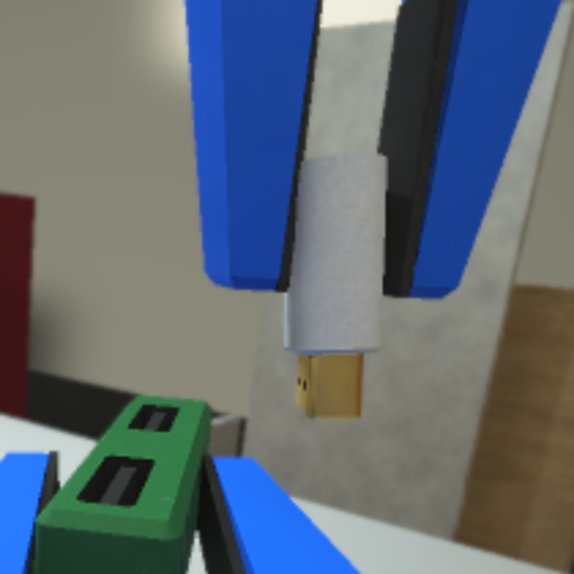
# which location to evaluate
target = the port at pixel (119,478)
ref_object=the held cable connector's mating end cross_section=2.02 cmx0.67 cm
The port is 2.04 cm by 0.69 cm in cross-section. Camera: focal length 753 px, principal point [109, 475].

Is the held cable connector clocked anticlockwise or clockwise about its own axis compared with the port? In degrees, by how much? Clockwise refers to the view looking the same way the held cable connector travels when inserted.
1° anticlockwise

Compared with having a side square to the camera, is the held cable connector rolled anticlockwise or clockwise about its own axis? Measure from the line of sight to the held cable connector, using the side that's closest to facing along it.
Anticlockwise

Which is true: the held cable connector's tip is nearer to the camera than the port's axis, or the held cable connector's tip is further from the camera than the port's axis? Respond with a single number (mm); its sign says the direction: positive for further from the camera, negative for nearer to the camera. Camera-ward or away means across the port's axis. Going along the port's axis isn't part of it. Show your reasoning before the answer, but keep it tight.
Tip at [326, 410], port at [119, 478]
Gap along the axis ≈ 7.1 mm
Pushed straight in, it lands at [319, 459]
Its miss has a component of 38.8 px further from the camera
Scale that way ≈ 2.04 px/mm
Offset = 38.8 / 2.04 = 19.0 mm
Final answer: 19.0

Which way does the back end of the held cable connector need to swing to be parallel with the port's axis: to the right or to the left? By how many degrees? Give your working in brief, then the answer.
Tip at [326, 410]
30 mm back along its center line: [331, 184]
If it were straight, that would be at [358, 181]
The difference has a component of 24.0 px to the left
At about 7.9 px/mm, that's 24.0 / 7.9 = 3.0 mm
Its back end leans asin(3.0 / 30) = 6° that way, so its tip points to the right
Final answer: 6° right

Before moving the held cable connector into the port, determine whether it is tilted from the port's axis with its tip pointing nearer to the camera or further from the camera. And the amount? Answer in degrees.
5° nearer

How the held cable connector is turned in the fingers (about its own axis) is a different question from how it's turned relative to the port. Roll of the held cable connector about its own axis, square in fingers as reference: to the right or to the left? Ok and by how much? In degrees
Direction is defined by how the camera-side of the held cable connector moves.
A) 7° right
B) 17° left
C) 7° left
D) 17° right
B

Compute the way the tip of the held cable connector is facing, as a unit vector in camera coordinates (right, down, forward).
[0.03, 0.98, 0.19]

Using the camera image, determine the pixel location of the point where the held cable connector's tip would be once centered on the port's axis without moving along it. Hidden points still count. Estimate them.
[122, 422]

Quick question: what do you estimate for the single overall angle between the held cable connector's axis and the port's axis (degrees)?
8
